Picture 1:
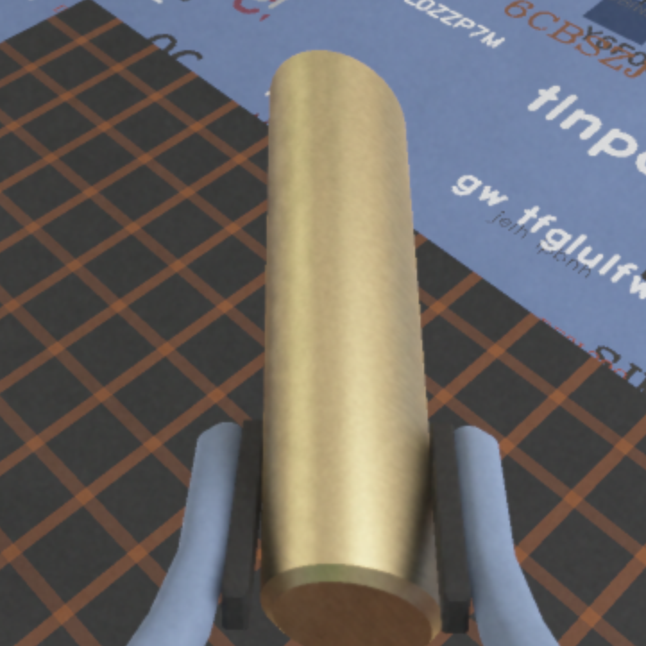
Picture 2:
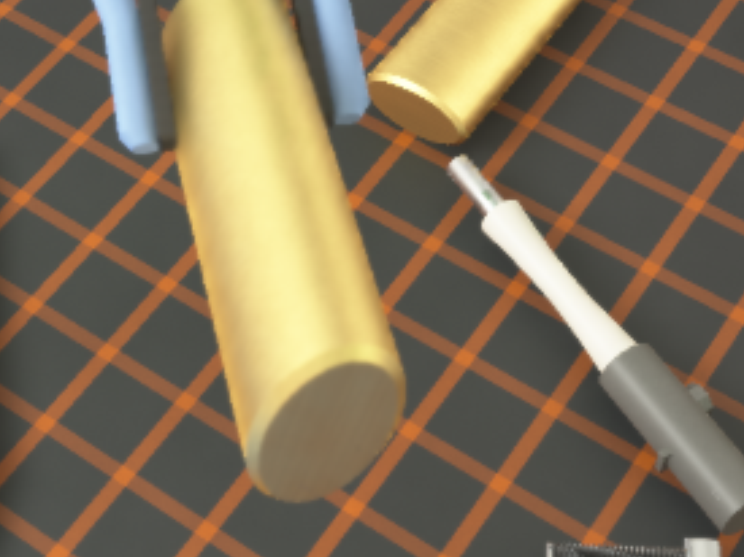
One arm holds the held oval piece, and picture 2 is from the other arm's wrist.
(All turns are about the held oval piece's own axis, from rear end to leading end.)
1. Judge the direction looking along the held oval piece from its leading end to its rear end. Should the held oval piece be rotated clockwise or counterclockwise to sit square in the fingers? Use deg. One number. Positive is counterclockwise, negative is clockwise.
+20
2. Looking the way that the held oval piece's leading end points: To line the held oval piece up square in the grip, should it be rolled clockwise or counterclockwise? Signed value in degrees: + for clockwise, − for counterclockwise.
+20
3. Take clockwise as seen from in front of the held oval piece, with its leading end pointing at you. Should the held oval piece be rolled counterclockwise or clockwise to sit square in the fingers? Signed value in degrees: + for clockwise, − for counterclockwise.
-20
